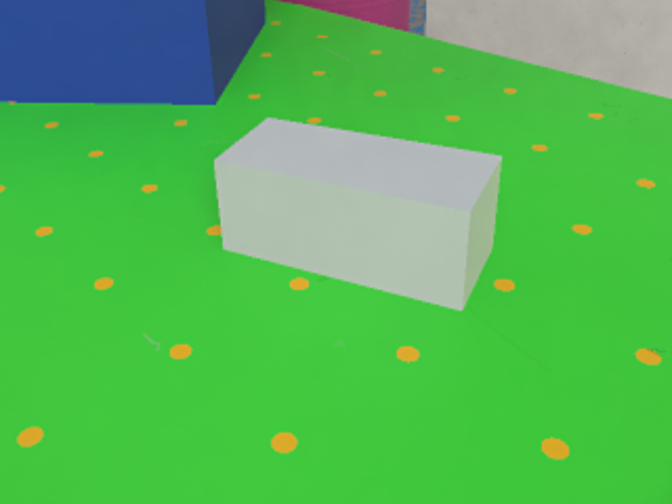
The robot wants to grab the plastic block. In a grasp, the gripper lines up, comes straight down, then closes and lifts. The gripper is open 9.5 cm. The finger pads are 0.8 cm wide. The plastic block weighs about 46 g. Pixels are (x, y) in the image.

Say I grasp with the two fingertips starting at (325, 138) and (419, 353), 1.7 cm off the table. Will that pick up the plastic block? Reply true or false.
true
